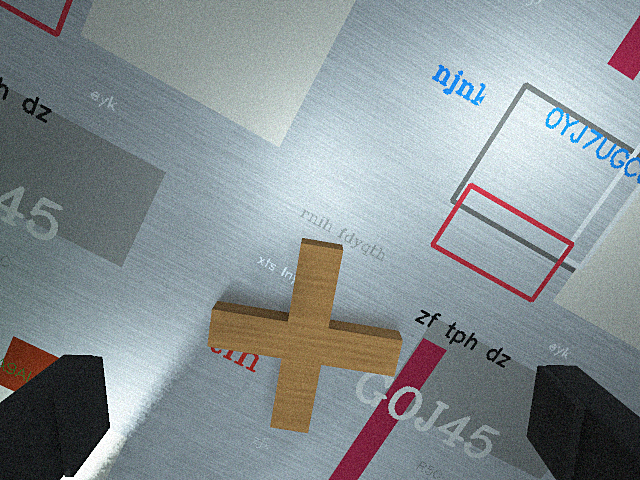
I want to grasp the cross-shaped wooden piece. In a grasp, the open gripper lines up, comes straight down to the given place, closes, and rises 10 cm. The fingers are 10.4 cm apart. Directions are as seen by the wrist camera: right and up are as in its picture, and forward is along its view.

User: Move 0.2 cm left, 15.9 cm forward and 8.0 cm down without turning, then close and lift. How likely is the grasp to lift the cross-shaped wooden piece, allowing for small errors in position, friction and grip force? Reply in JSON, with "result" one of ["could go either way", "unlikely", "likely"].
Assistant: {"result": "could go either way"}
